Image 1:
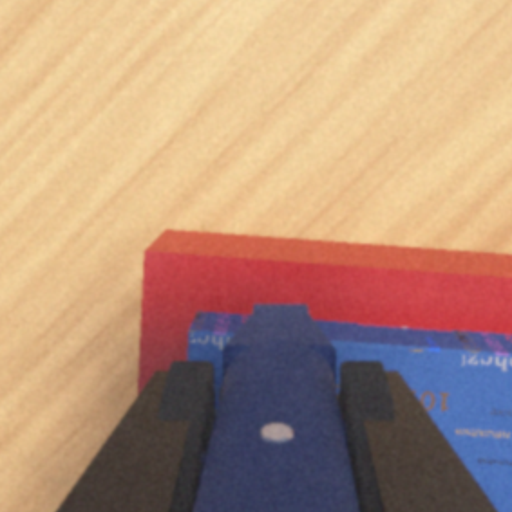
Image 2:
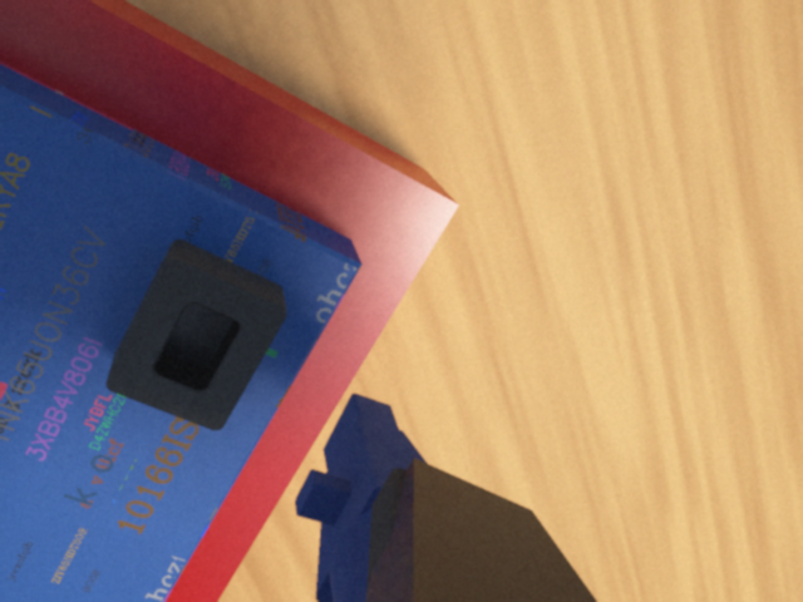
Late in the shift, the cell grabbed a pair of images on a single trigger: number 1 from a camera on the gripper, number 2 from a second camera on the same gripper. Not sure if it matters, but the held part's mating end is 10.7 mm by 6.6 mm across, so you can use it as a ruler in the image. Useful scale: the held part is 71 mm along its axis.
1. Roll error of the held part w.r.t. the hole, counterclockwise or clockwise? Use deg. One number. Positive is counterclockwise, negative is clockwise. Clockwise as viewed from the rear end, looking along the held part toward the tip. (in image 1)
4

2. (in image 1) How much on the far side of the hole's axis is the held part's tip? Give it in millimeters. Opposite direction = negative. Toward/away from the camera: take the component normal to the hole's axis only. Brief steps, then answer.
Image 1: tip at (280, 319), hole at (270, 434)
Image 2: tip at (356, 426), hole at (196, 349)
Let g be the gap along the axis, d the offset away from image 1's camera, and s the offset to the right in image 1
s ≈ 1.0 mm
In image 1 it looks -21.2 mm out along the axis: 0.49 g + 0.87 d - 0.01 s = -21.2
In image 2 it looks 9.8 mm out along the axis: 0.43 g - 0.3 d + 0.85 s = 9.8
Solving: g = 2.7 mm, d = -25.9 mm
So: -25.9

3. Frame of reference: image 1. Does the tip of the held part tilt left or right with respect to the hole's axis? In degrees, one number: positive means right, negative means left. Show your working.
Tip at (280, 319)
50 mm back along its center line: (277, 464)
If it were straight, that would be at (275, 463)
The difference has a component of 2.3 px right
At about 8.54 px/mm, that's 2.3 / 8.54 = 0.3 mm
Its rear end leans asin(0.3 / 50) = 0° that way
So: 0
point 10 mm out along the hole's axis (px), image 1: (268, 462)
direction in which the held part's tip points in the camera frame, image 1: [0.01, -0.11, 0.99]
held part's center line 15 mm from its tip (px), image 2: (372, 486)
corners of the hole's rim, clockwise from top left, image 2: (189, 301), (242, 324), (204, 394), (150, 373)
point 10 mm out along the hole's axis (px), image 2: (193, 382)
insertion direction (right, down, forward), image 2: [-0.19, -0.38, 0.91]
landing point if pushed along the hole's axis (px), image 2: (354, 417)
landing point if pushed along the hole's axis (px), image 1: (280, 314)
